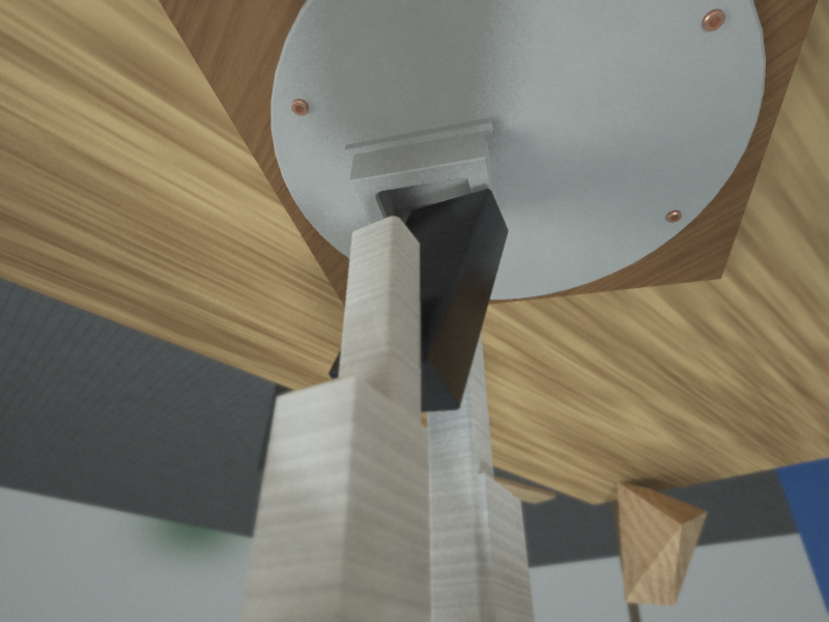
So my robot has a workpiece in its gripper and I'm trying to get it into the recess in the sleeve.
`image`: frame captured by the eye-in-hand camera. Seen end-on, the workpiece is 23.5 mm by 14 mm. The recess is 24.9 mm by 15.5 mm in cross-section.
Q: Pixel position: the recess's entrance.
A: (427, 207)
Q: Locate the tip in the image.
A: (459, 220)
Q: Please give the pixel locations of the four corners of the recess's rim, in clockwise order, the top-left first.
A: (376, 193), (467, 178), (476, 220), (392, 232)
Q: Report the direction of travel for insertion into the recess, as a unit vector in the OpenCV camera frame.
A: [0.04, -0.82, 0.58]
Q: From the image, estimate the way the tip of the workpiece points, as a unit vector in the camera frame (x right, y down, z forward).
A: [0.28, -0.68, 0.68]
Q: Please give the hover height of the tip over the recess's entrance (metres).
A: 0.007 m
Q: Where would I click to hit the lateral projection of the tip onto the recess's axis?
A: (427, 224)
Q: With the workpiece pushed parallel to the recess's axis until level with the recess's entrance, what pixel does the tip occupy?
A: (459, 203)
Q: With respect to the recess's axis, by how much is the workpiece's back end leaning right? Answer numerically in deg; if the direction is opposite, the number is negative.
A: -14
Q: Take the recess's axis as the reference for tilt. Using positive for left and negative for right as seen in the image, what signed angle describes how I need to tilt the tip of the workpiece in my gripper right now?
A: 14°
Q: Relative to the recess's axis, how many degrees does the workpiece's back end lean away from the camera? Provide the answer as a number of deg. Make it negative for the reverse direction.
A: -10
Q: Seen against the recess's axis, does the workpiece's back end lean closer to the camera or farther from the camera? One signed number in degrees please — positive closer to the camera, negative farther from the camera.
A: 10
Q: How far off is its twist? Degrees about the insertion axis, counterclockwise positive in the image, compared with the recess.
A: +15
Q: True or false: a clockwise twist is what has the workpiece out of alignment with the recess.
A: False
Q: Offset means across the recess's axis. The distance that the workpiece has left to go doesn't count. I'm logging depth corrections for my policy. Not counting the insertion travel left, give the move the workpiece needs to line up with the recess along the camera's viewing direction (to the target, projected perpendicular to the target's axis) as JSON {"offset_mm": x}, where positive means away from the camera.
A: {"offset_mm": 1}
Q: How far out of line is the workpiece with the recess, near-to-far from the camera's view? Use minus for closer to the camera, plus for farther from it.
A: -1 mm
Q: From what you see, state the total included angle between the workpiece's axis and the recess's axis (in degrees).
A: 17 deg
